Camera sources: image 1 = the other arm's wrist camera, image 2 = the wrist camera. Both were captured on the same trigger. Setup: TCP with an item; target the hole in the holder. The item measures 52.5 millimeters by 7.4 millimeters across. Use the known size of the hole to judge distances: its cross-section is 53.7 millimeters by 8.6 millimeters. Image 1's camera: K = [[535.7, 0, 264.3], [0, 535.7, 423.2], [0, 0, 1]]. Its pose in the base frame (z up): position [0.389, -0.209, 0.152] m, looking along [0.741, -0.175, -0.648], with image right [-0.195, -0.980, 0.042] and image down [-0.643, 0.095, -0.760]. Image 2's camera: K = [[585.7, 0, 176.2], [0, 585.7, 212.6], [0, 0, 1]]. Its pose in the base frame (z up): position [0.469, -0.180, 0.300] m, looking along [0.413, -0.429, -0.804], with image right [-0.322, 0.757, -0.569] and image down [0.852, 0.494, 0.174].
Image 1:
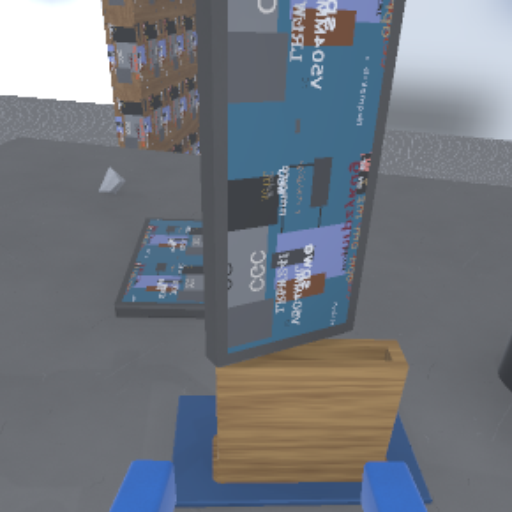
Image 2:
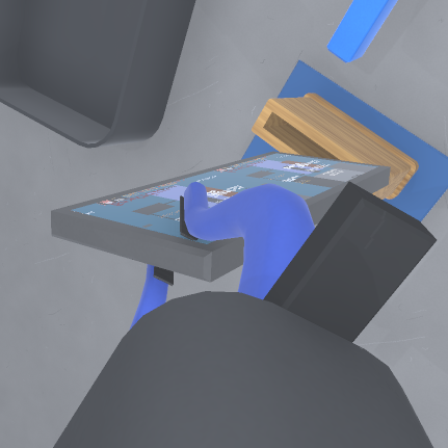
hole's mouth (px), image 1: [310, 353]
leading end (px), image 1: [282, 345]
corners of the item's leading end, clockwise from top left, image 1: [211, 360], [338, 326], [347, 332], [218, 367]
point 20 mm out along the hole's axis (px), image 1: [316, 298]
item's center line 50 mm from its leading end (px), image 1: [294, 184]
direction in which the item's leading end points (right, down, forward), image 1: [-0.04, 0.79, 0.62]
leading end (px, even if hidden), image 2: [328, 166]
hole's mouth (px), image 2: [314, 153]
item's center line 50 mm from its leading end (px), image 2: [275, 186]
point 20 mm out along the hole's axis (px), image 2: [295, 157]
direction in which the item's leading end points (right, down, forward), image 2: [0.59, -0.21, 0.78]
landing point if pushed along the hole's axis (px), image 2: [330, 166]
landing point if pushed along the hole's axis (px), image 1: [282, 352]
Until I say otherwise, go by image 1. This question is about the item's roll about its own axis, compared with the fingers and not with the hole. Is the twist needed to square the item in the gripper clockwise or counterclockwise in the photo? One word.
clockwise
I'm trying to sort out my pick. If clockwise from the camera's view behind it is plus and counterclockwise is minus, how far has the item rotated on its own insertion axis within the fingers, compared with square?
-27°
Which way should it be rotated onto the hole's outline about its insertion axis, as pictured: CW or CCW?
CW
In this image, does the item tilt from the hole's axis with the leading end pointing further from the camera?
no
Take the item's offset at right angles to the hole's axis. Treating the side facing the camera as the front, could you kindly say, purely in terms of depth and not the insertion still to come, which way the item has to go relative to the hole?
Toward the back
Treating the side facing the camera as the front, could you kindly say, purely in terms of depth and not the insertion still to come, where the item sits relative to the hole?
In front of it
